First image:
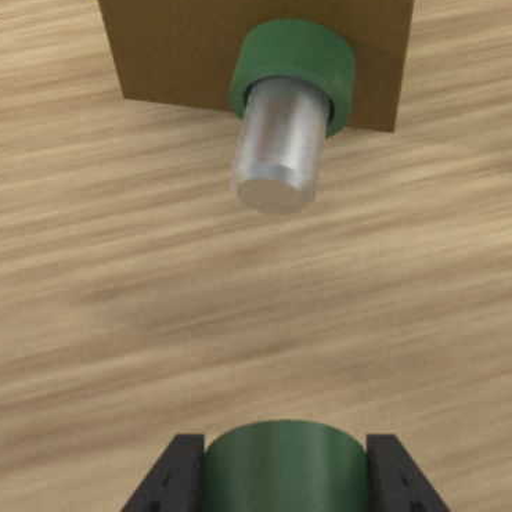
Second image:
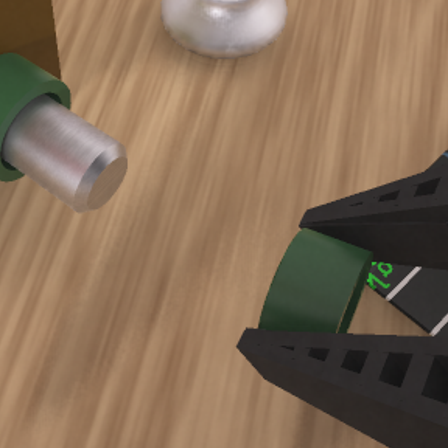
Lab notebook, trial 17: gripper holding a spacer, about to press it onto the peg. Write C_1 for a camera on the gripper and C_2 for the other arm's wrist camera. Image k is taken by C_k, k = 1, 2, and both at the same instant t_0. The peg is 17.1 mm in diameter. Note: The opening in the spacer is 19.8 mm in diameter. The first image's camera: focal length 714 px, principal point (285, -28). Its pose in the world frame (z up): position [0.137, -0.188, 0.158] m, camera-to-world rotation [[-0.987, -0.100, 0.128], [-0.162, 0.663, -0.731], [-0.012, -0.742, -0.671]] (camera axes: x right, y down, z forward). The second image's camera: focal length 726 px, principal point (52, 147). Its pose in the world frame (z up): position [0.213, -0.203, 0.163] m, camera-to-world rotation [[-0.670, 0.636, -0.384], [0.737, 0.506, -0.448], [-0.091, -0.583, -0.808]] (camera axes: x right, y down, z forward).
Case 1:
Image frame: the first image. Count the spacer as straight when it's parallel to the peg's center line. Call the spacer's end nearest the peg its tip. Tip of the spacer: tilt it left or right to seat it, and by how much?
Right by 9°
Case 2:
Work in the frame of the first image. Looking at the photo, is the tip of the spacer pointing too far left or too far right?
It's pointing too far left.
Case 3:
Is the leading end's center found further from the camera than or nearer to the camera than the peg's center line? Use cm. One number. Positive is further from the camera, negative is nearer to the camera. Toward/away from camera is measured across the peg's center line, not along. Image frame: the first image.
+1.18
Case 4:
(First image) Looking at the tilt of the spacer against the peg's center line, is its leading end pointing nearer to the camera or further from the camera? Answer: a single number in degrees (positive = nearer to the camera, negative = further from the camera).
-9
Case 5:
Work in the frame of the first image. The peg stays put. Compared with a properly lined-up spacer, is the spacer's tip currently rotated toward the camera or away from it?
The tip is rotated 9° away from the camera.
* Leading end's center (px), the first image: (285, 457)
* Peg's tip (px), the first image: (270, 197)
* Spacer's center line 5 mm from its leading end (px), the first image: (285, 493)
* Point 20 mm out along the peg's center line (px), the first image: (249, 303)
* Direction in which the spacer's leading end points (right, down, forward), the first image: [0.00, -0.56, 0.83]
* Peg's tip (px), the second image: (107, 183)
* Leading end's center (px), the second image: (282, 287)
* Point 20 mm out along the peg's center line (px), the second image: (187, 238)
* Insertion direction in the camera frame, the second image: [-0.74, -0.51, 0.45]
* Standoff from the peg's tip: 3.78 cm
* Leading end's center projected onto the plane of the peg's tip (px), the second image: (134, 188)
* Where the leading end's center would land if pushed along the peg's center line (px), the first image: (316, 237)
